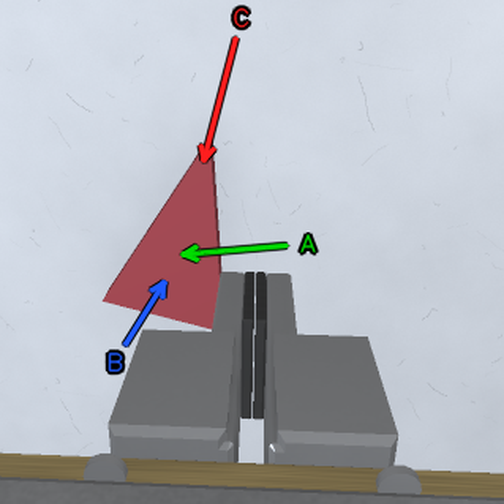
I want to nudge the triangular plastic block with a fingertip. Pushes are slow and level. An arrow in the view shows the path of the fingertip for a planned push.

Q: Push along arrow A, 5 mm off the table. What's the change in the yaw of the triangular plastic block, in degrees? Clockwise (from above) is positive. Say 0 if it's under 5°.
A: 0

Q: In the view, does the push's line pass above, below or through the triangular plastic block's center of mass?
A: Through it

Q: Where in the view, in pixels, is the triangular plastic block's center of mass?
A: [179, 256]

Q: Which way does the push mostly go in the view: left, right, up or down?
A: left

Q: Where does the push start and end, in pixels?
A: From [286, 245] to [183, 254]
